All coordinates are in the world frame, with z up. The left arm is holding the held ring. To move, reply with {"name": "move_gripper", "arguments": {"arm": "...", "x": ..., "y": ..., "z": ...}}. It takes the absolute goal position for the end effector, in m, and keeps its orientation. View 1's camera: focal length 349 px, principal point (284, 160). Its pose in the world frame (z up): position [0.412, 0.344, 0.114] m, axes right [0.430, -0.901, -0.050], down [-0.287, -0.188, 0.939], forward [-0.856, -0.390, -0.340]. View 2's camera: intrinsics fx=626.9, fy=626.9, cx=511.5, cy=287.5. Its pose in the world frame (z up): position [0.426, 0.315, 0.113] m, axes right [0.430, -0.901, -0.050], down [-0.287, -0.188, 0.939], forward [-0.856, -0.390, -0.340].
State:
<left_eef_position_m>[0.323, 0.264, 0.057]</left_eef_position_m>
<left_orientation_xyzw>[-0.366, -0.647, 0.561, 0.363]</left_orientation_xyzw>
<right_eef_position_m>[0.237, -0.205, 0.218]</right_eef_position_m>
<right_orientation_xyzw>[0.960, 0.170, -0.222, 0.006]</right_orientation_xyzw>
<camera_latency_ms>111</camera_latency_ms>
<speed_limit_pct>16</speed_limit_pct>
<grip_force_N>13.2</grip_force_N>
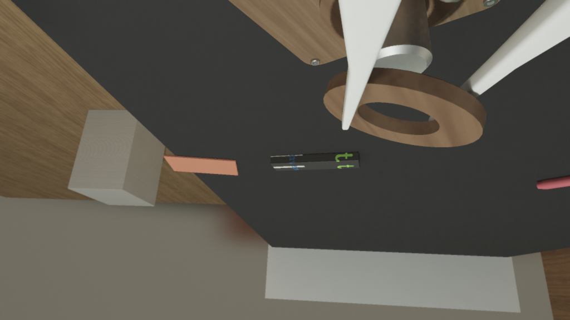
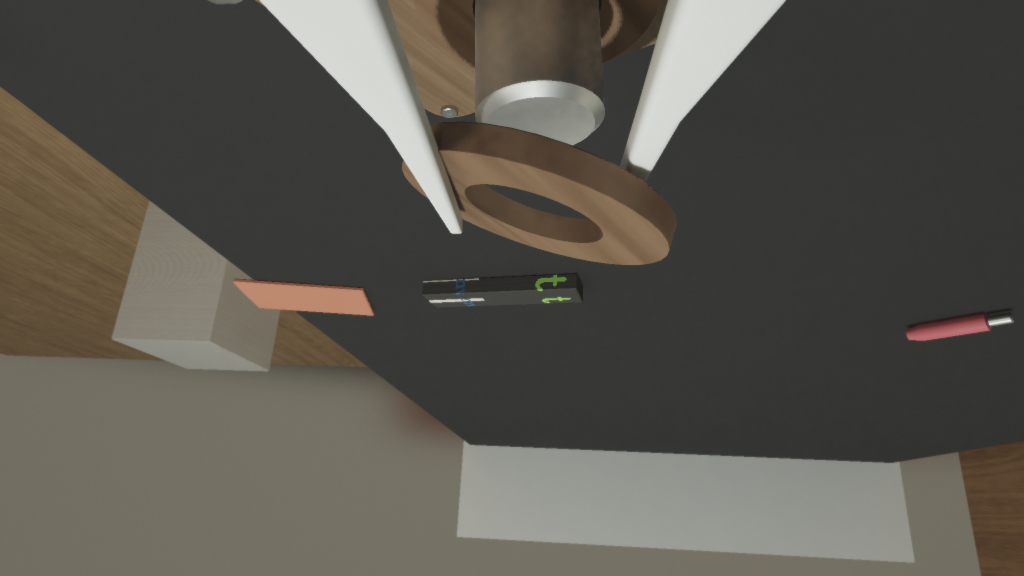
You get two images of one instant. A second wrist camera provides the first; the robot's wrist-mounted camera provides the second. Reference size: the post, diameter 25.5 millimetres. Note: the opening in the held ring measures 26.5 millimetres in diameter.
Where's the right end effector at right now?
[0.237, -0.205, 0.218]
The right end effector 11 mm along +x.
{"name": "move_gripper", "arguments": {"arm": "right", "x": 0.248, "y": -0.205, "z": 0.218}}
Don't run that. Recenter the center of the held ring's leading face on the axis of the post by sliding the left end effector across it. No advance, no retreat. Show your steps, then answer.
Now at [0.323, 0.264, 0.057]
Move by [-0.003, -0.002, 0.000]
x: 0.323 - 0.003 = 0.320
y: 0.264 - 0.002 = 0.262
z: 0.057 + 0.000 = 0.057
Answer: {"name": "move_gripper", "arguments": {"arm": "left", "x": 0.320, "y": 0.262, "z": 0.057}}
